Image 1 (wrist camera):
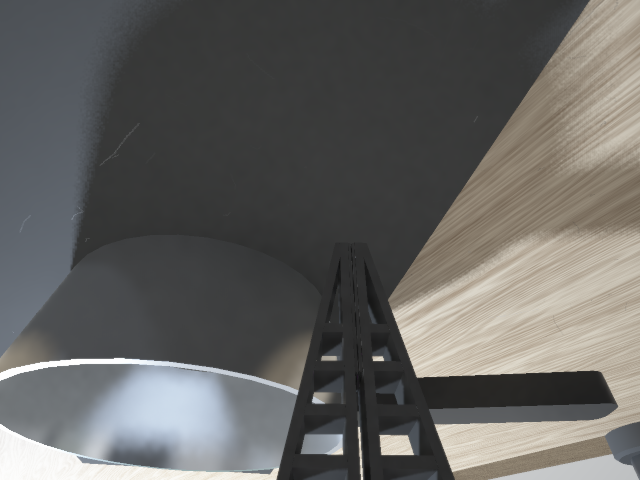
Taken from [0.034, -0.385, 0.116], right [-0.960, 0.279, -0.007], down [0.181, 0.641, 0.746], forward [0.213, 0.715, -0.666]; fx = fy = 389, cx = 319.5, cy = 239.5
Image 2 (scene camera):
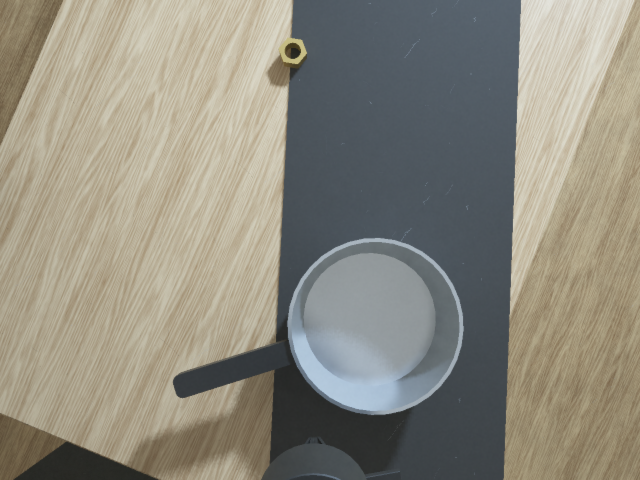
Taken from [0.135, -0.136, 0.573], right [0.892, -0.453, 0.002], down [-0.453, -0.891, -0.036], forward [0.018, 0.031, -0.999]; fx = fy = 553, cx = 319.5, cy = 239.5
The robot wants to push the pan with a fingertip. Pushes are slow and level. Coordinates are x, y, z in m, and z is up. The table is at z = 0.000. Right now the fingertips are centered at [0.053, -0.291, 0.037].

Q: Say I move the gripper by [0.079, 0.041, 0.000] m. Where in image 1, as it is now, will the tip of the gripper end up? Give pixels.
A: [194, 345]

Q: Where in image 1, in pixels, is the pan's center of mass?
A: [207, 354]

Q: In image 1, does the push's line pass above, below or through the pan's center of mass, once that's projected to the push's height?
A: Above it

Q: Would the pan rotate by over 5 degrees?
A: Yes
